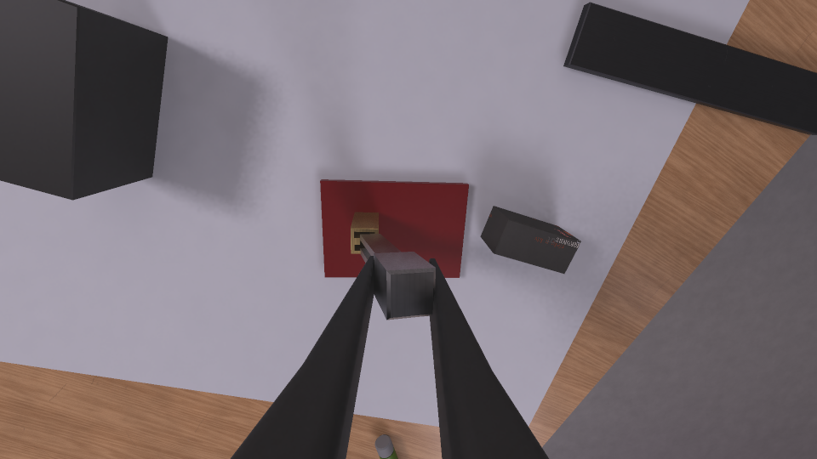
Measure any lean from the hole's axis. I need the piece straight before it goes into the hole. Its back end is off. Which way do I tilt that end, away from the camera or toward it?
Away from the camera.
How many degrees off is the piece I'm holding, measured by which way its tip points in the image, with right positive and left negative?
-8.9°
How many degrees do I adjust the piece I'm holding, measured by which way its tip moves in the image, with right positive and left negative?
8.9°
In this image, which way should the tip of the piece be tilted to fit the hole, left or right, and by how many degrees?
Right, 8.9 degrees
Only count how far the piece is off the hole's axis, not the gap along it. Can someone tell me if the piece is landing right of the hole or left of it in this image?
It's landing right of it.
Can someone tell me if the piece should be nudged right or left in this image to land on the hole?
It should be nudged left.
